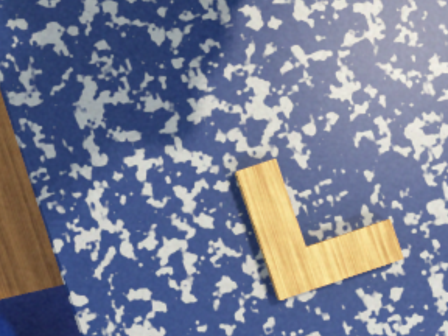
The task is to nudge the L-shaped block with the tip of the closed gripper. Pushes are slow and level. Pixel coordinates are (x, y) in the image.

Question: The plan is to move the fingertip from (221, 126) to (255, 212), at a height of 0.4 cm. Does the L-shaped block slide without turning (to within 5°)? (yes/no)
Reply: no
